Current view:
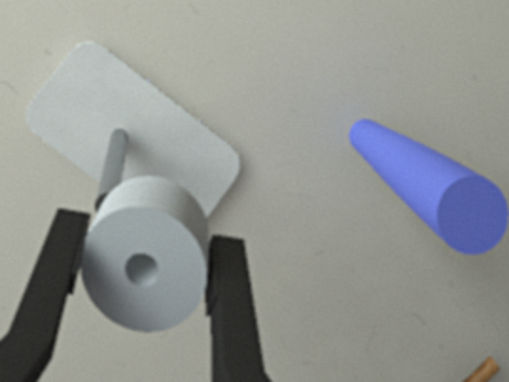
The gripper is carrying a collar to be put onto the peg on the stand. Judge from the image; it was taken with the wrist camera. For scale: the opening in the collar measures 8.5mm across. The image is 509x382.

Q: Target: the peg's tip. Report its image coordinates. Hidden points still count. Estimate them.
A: x=106, y=205

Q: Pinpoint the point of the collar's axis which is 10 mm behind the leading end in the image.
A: x=145, y=258

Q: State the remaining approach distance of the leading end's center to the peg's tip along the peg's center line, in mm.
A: 19.9 mm

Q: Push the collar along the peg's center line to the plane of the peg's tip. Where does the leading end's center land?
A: x=151, y=194

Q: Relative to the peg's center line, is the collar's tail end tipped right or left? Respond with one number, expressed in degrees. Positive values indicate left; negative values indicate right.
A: +11

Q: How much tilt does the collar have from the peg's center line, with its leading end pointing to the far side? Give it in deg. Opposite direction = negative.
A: -6

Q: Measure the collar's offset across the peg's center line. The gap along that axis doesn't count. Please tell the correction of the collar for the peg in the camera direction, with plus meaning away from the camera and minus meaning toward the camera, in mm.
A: +3.8 mm

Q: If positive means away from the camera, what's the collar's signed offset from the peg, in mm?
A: -3.8 mm
